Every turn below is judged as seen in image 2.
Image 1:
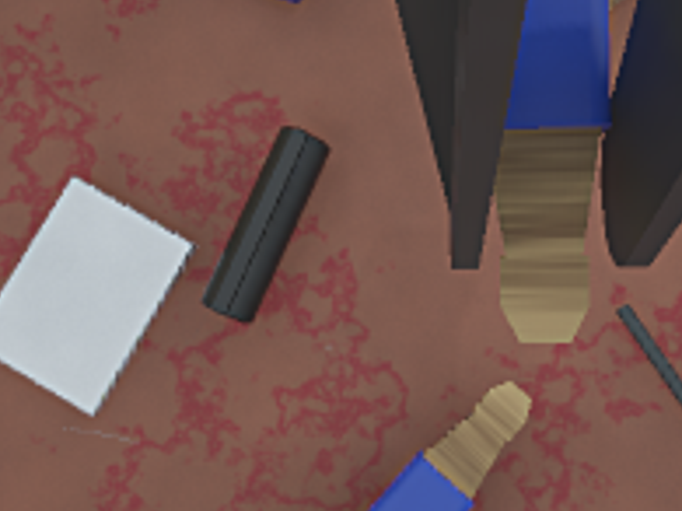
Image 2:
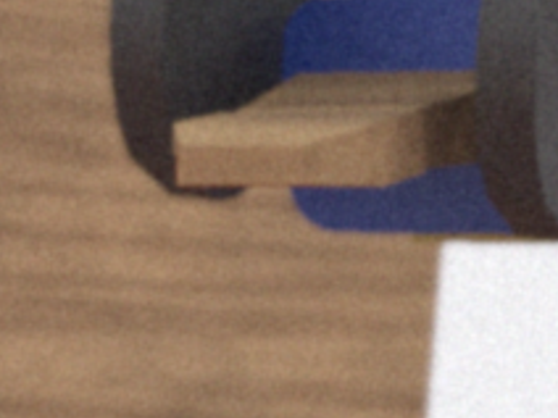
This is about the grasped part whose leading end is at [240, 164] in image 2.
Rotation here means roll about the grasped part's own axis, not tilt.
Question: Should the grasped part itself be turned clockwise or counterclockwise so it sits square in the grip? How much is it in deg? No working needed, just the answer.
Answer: Clockwise, 6.0°
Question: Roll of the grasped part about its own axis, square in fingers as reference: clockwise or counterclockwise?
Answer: Counterclockwise
